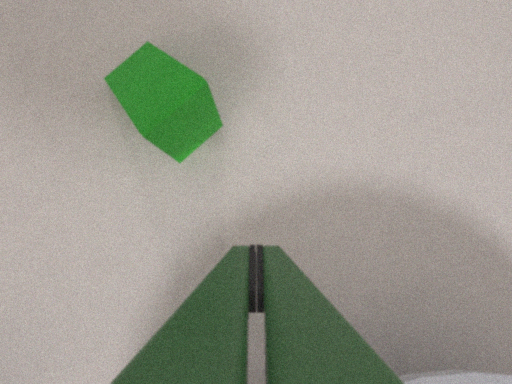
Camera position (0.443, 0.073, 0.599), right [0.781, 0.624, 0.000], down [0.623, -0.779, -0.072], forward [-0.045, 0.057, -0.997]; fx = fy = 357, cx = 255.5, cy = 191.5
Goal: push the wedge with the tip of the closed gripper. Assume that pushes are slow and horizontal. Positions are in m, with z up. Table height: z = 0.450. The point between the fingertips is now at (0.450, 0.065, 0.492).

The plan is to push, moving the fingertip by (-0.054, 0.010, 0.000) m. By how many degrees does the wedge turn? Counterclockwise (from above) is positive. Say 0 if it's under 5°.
-22

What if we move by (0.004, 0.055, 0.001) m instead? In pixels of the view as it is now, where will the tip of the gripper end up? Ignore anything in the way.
(378, 118)
